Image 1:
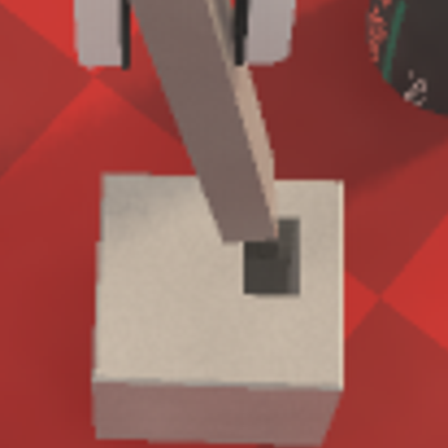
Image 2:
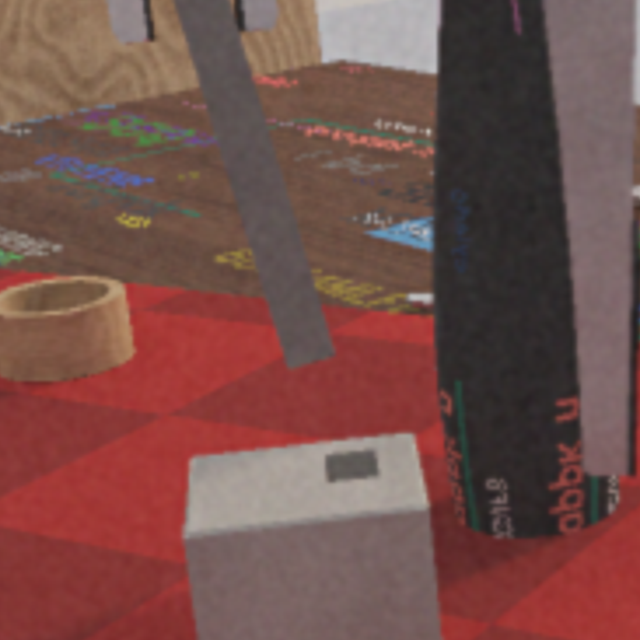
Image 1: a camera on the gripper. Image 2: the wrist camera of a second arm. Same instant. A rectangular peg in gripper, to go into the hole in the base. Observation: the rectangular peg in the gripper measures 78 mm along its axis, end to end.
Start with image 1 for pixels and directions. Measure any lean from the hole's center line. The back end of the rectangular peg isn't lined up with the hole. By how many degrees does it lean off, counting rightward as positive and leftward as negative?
-9.0°
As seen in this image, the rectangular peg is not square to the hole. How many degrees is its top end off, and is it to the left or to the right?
9.0 degrees, to the left
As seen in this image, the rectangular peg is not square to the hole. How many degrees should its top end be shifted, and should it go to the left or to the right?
9.0 degrees, to the right
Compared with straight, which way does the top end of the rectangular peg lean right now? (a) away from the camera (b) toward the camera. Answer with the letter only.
b
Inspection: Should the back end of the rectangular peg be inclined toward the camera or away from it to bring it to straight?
The back end should be inclined 4.0° away from the camera.
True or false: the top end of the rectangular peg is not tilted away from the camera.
True
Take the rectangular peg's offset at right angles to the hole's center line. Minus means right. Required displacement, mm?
-4.4 mm
